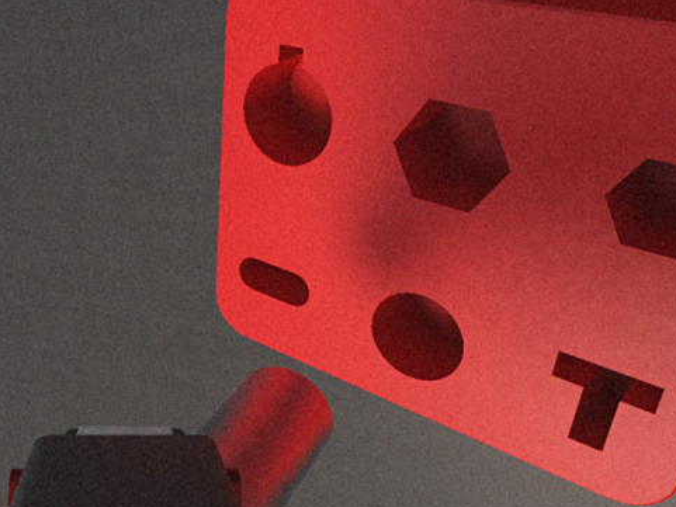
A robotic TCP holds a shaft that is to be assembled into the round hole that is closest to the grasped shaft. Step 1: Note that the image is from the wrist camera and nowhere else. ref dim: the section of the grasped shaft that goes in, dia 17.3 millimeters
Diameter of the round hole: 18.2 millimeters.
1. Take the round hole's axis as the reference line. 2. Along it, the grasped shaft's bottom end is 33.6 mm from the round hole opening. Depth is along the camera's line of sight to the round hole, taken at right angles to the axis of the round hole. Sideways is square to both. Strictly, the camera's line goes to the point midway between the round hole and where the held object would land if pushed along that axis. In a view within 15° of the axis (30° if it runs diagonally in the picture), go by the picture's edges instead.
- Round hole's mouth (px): [415, 337]
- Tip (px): [282, 413]
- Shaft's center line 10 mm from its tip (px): [258, 443]
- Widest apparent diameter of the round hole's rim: 101 px
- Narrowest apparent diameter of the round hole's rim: 78 px
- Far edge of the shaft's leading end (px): [253, 440]
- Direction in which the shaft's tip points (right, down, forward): [0.52, -0.37, 0.77]
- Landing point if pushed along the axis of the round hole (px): [381, 329]
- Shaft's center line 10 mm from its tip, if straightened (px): [247, 443]
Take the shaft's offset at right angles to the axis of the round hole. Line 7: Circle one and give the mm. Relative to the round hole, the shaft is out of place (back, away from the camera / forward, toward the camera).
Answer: Back, away from the camera, 4.5 mm
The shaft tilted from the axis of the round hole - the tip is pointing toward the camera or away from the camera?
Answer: Away
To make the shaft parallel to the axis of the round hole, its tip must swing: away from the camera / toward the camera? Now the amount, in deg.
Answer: Toward, 11°
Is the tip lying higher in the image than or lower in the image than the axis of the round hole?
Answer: Higher
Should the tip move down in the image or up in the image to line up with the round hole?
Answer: Down
